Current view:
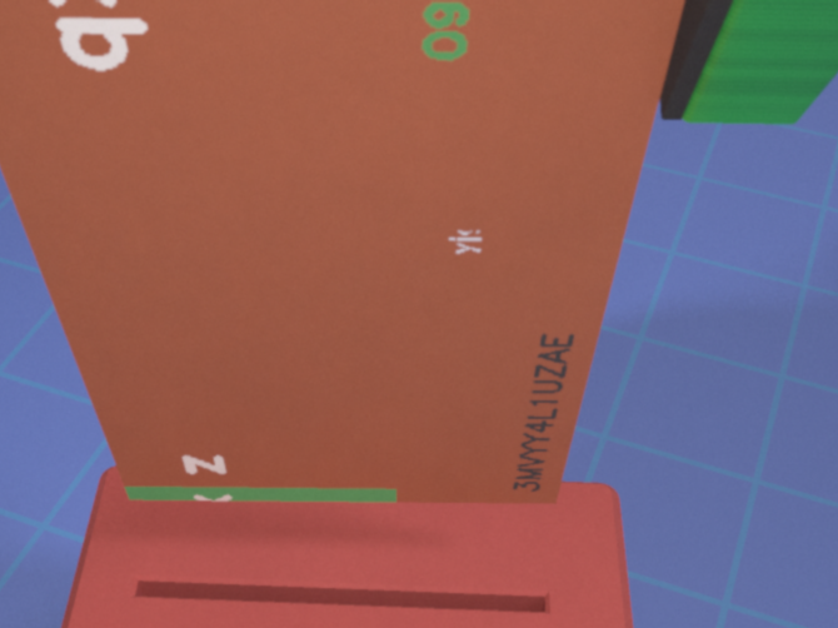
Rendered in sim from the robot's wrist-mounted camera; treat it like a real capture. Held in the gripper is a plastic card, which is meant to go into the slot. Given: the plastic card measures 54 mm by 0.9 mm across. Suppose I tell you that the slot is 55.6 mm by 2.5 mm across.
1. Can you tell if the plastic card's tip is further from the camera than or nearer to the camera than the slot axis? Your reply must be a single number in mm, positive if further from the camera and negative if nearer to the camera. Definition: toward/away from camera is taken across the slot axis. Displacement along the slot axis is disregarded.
4
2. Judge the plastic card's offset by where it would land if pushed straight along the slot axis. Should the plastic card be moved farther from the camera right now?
No
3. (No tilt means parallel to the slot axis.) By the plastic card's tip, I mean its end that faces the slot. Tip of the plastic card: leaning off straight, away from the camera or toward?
Away
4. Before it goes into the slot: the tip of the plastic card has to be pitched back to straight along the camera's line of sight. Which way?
Toward the lens
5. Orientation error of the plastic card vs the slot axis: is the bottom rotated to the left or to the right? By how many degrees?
1° right
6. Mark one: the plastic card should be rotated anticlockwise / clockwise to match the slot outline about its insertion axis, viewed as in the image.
clockwise
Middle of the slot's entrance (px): (340,593)
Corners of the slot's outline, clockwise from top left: (137,578), (545,594), (546,609), (134,593)
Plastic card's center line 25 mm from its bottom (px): (335,383)
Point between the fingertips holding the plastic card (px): (316,48)
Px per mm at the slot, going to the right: 7.4
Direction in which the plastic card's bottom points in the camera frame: [-0.01, 0.52, 0.86]
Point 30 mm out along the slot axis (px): (333,450)
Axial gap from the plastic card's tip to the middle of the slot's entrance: 16 mm
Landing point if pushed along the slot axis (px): (345,569)
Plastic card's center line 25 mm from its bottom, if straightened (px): (337,360)
